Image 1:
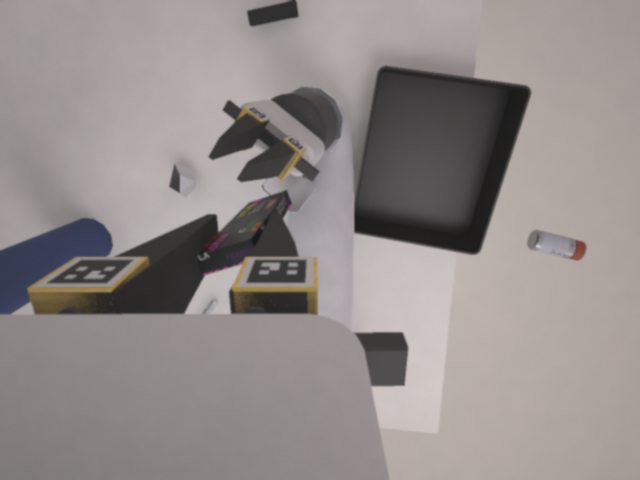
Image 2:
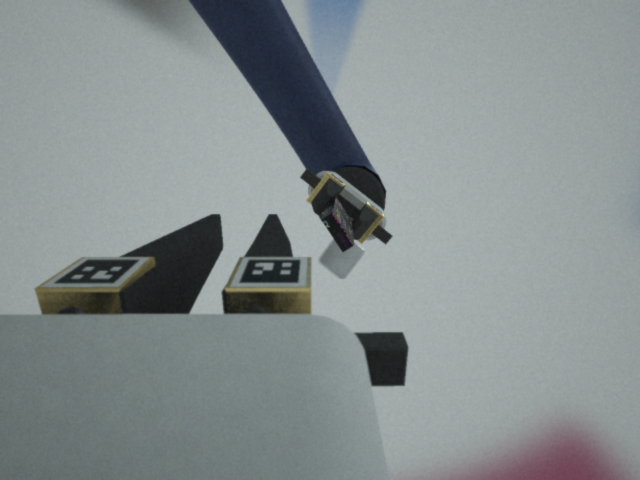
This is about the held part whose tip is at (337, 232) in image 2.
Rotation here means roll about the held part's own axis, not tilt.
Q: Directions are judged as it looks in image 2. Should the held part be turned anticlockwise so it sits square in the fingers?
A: yes
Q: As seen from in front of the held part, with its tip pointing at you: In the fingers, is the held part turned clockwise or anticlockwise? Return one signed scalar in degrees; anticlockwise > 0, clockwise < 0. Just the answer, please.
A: -20
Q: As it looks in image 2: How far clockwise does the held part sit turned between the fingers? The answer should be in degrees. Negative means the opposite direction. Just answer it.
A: +20
